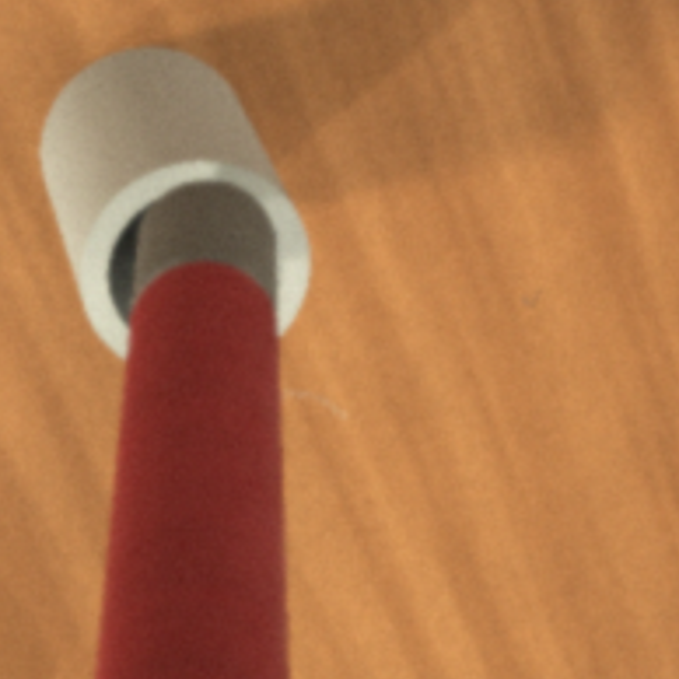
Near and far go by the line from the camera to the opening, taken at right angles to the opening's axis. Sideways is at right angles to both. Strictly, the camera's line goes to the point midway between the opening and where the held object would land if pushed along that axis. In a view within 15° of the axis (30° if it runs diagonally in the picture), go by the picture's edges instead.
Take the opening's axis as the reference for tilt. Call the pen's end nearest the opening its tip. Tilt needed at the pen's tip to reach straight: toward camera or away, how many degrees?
Toward, 6°

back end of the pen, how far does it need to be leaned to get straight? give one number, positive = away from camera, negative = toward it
+6°

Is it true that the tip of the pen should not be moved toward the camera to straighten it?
No

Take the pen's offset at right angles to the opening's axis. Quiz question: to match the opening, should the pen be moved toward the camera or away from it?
Away from it

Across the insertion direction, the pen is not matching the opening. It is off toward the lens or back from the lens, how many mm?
Toward the lens, 3.2 mm.

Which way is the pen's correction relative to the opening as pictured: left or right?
Left

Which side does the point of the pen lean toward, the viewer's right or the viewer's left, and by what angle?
The viewer's right, 8°

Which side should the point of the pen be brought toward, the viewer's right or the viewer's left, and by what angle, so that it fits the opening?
The viewer's left, 8°

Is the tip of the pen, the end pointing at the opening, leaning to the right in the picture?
Yes
